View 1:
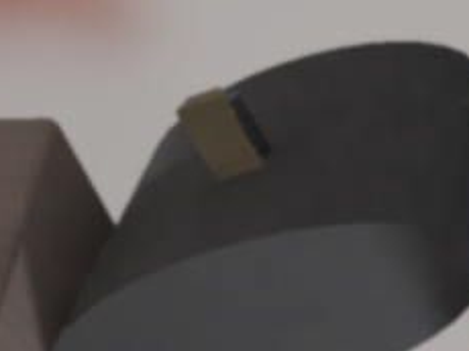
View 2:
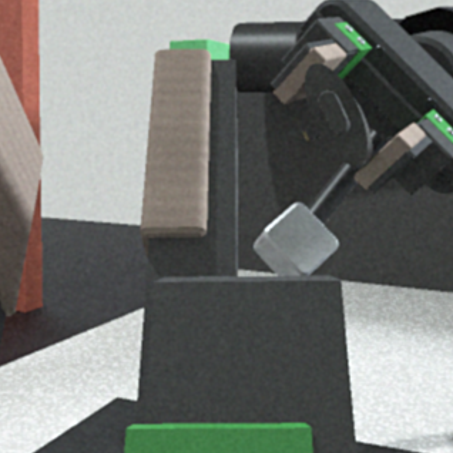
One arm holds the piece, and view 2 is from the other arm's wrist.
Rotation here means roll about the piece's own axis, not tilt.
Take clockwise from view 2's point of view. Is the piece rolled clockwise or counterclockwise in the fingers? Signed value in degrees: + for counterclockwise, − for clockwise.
-19
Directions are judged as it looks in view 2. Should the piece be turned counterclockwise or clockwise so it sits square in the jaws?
Counterclockwise
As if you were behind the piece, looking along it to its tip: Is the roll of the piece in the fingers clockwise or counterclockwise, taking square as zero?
Counterclockwise
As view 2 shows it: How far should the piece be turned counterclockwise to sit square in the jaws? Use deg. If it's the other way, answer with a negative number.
19
